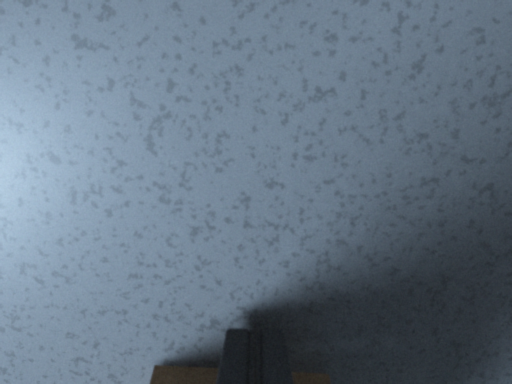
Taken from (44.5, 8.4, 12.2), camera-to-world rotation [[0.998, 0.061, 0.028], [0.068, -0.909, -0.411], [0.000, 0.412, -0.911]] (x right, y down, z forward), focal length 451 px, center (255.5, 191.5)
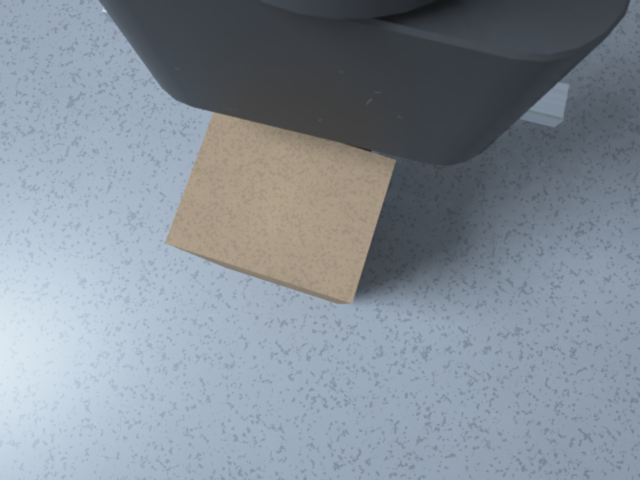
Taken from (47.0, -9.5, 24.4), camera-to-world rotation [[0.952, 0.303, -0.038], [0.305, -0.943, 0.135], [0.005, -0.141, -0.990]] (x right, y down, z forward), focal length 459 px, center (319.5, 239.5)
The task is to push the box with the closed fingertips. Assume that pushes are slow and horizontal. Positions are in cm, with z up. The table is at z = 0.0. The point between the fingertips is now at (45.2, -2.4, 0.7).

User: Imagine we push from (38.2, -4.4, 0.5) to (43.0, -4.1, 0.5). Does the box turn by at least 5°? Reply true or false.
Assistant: true
